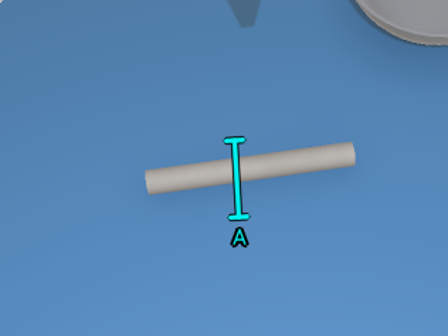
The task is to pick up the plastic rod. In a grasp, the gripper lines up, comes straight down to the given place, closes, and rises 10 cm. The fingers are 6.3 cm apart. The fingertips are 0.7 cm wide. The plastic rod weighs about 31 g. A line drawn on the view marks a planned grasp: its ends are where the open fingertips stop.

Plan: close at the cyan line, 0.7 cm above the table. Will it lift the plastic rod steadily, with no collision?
Yes.
